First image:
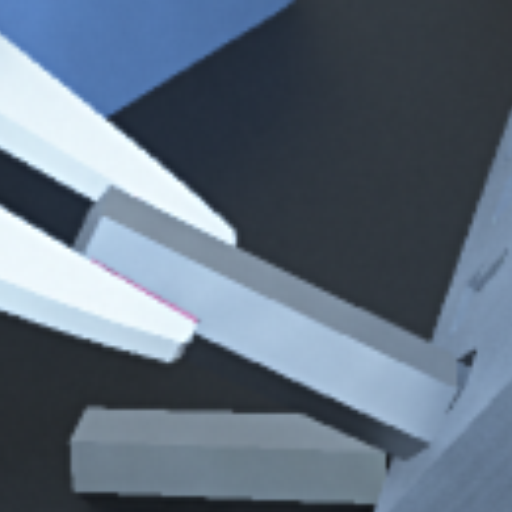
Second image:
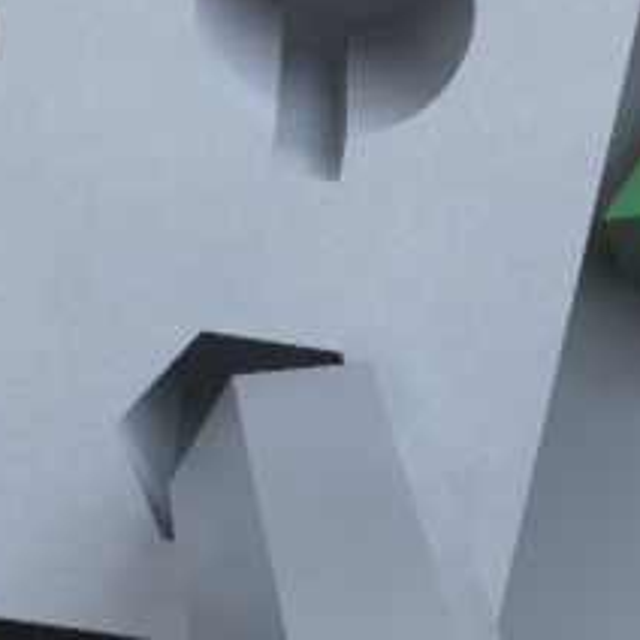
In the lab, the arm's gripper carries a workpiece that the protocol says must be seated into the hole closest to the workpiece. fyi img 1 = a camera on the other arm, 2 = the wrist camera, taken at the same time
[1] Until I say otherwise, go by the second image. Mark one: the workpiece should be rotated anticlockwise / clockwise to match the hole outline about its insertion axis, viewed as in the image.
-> clockwise

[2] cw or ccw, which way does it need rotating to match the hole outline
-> cw

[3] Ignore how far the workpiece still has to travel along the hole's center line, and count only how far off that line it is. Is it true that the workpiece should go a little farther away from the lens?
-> No

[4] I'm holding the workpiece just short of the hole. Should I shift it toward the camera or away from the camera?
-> I should shift it toward the camera.

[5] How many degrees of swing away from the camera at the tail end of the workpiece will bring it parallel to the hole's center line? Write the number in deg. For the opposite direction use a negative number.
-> -1

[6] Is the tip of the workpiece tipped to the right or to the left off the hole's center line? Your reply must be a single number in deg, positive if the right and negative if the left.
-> -9

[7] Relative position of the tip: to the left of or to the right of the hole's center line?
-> Right

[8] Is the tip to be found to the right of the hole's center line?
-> Yes
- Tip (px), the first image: (430, 408)
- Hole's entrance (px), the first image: (444, 397)
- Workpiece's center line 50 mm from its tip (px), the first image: (164, 281)
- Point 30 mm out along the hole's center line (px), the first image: (295, 303)
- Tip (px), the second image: (304, 471)
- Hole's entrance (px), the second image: (251, 447)
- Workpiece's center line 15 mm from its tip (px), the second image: (335, 597)
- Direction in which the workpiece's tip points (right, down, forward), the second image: [-0.18, -0.35, 0.92]
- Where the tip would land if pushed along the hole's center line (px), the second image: (305, 459)
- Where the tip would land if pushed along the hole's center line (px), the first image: (438, 413)
